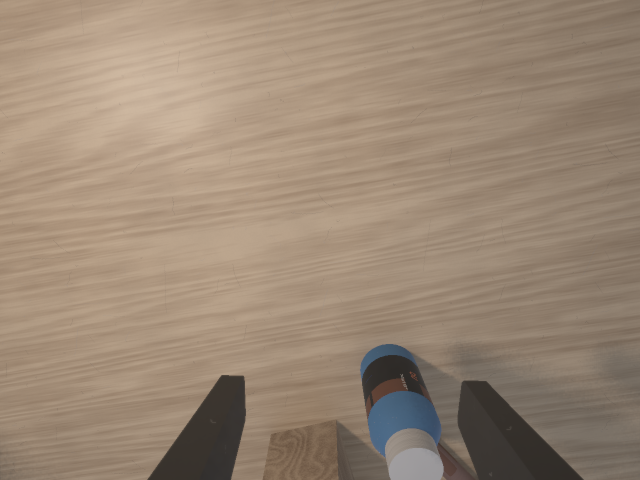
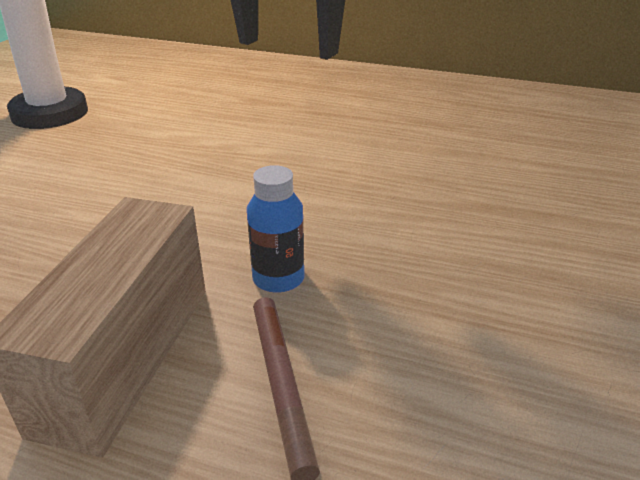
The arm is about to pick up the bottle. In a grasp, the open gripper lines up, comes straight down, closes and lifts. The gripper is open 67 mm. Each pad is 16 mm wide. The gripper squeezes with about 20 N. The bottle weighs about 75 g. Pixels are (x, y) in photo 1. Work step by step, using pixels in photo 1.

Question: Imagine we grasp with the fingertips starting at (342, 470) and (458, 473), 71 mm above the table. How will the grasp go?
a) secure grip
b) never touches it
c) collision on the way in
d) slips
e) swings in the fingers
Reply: Way in: clear.
The fingers overlap it by 20 mm from their tips.
They meet a corner or a slope.
That's too steep for friction to hold.
Answer: d
